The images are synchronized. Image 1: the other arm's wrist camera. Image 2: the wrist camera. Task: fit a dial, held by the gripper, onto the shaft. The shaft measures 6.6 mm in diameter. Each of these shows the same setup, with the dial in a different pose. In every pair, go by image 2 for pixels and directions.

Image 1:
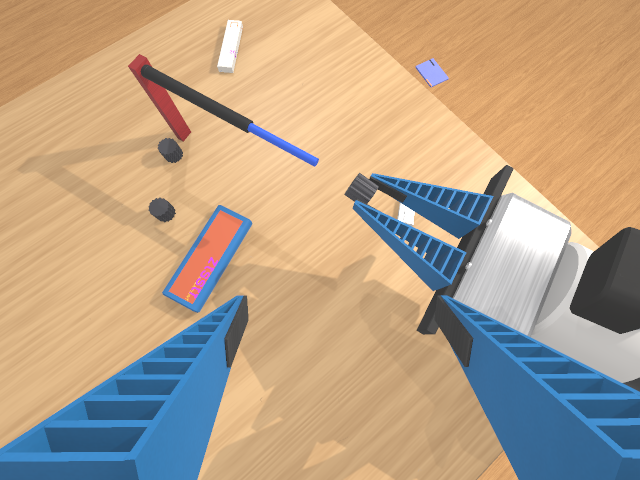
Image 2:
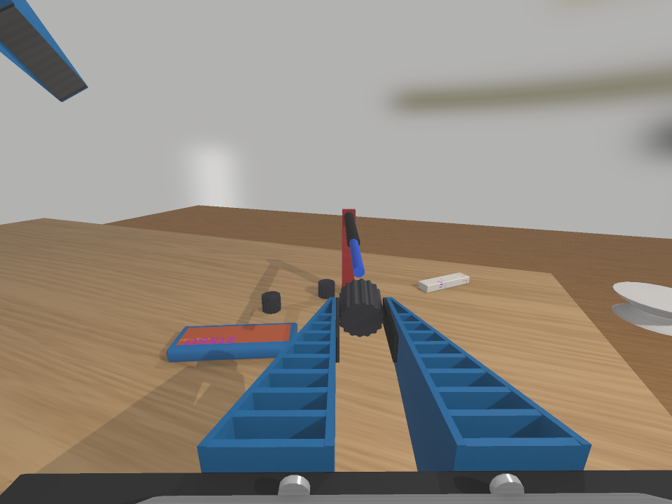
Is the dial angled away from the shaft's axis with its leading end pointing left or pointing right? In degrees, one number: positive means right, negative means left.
4
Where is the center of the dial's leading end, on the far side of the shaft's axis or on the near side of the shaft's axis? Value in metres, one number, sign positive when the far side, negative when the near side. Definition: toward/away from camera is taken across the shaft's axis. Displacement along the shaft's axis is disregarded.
-0.0007
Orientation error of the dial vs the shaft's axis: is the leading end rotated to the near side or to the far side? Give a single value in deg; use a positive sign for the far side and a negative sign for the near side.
-12
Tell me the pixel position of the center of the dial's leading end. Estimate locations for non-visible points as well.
x=359, y=295

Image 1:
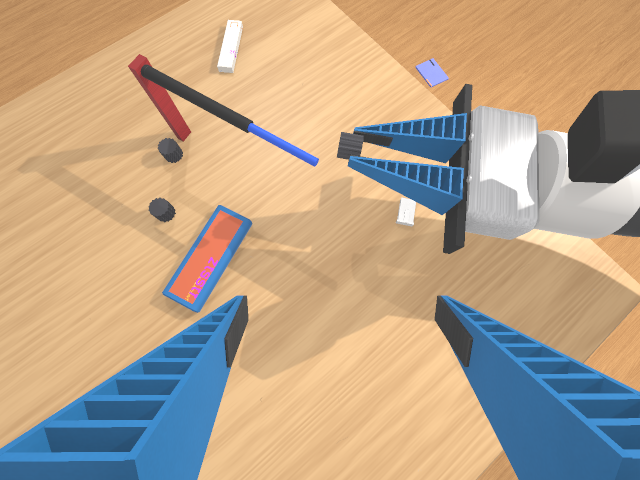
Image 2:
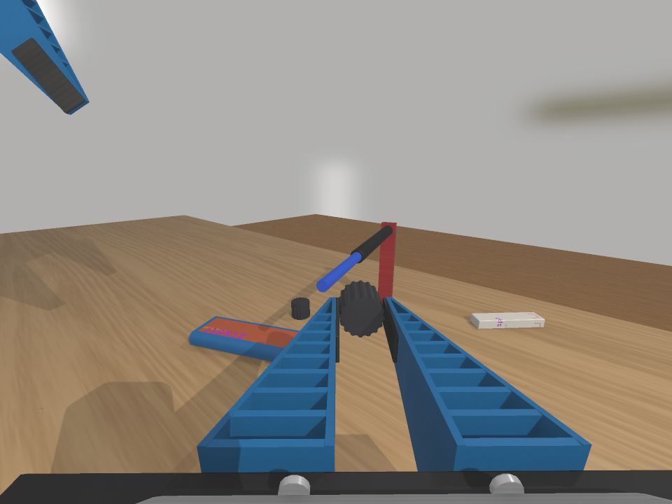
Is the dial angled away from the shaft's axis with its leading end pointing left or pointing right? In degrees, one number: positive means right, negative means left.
-21
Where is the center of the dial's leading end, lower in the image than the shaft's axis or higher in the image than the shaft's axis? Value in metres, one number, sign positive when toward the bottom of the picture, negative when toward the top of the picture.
0.0009
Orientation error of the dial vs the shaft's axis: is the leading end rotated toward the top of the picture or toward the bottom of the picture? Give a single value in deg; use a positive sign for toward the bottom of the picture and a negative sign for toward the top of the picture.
-3
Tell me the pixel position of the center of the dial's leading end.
x=359, y=299
